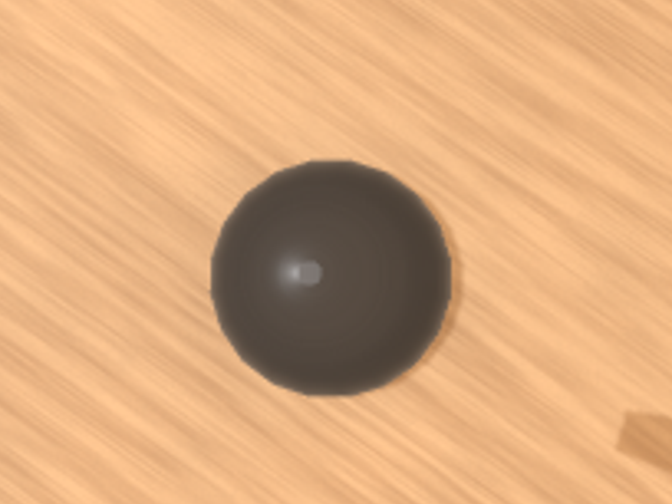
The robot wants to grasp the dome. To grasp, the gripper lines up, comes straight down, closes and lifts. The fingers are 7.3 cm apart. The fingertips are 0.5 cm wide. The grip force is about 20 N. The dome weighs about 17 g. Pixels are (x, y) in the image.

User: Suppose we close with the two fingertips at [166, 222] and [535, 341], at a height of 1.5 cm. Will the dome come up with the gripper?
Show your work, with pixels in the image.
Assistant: Way in: clear.
The fingers overlap it by 0.8 cm from their tips.
They meet a corner or a slope.
That's too steep for friction to hold.
Answer: No.
